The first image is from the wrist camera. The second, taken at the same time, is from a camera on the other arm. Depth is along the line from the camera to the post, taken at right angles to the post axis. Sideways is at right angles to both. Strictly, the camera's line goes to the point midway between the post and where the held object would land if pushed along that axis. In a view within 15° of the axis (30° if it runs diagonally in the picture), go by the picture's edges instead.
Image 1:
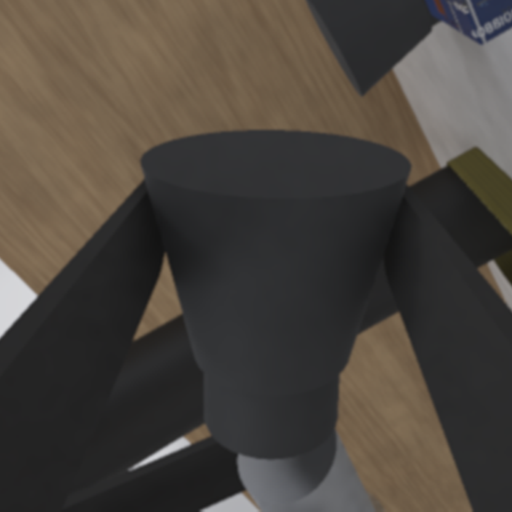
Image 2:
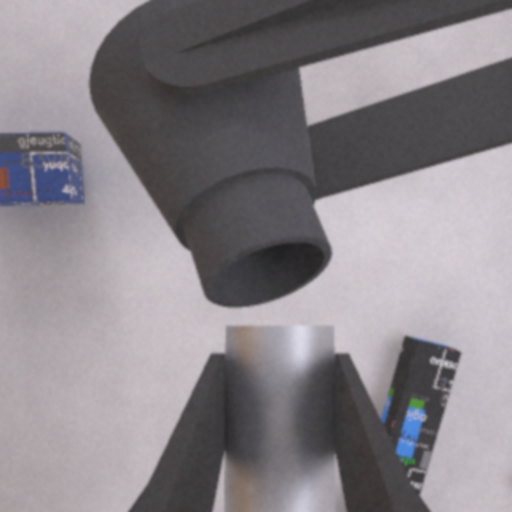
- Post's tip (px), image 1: [286, 448]
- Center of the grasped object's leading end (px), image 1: [271, 410]
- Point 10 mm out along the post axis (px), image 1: [273, 425]
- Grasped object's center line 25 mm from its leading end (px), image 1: [273, 315]
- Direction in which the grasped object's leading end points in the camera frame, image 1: [-0.02, 0.98, 0.20]
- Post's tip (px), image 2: [280, 326]
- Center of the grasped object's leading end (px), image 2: [269, 275]
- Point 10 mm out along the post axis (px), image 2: [280, 283]
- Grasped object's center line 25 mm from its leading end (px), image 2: [238, 190]
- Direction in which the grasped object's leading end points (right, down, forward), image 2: [0.33, 0.87, -0.37]
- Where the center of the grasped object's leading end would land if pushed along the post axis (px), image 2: [269, 325]
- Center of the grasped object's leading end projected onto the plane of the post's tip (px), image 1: [286, 438]

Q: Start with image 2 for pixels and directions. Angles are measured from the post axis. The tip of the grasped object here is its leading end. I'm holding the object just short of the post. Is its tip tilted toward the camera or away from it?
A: Toward the camera.

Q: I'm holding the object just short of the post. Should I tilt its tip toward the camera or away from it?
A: Away from the camera.
